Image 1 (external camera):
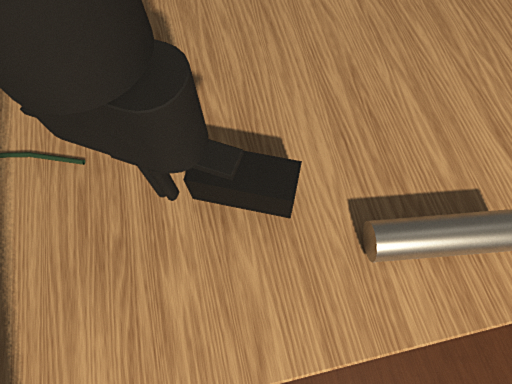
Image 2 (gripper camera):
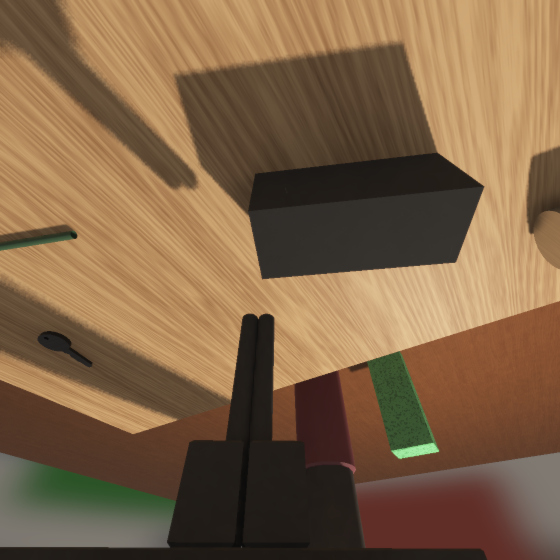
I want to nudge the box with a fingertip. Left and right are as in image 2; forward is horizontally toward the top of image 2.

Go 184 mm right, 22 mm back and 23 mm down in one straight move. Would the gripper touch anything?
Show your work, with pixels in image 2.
Path of the gripper's tip: (258, 319) to (551, 315)
Height above the table: 54 mm to 32 mm
Nothing is in the way.
Answer: No.
